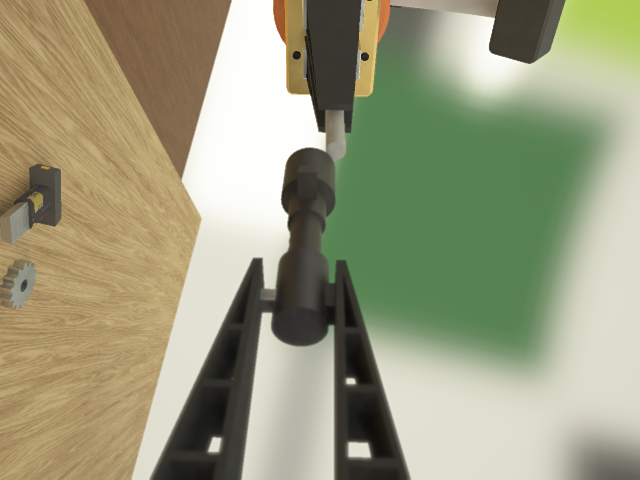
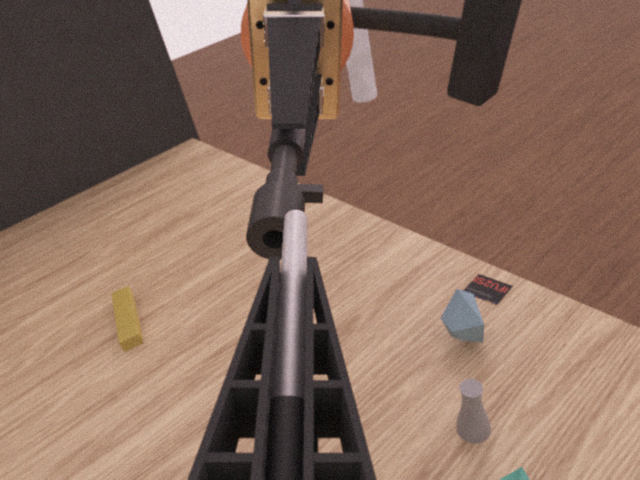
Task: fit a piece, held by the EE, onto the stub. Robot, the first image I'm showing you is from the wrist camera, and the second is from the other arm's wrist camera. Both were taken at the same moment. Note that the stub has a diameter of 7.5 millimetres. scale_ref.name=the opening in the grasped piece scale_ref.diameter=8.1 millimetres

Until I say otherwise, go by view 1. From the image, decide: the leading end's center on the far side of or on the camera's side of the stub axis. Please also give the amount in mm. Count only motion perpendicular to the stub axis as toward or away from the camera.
far side, 7.2 mm
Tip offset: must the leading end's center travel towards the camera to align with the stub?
yes
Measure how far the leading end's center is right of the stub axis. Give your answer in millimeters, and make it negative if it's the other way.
-9.6
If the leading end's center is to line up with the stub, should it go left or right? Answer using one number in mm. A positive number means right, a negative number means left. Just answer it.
9.6
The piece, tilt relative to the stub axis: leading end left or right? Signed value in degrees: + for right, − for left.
1
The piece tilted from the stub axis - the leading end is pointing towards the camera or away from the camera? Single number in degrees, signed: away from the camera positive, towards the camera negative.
1
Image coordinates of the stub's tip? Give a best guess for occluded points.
(335, 151)
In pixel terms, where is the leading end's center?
(309, 169)
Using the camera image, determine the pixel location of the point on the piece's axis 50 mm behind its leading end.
(304, 254)
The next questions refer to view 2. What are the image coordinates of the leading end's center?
(274, 239)
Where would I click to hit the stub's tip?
(296, 219)
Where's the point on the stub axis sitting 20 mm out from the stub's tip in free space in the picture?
(297, 184)
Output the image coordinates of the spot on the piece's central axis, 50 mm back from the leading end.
(284, 162)
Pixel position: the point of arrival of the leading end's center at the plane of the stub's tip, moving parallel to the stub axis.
(274, 241)
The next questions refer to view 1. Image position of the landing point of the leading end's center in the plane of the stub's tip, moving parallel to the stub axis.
(310, 167)
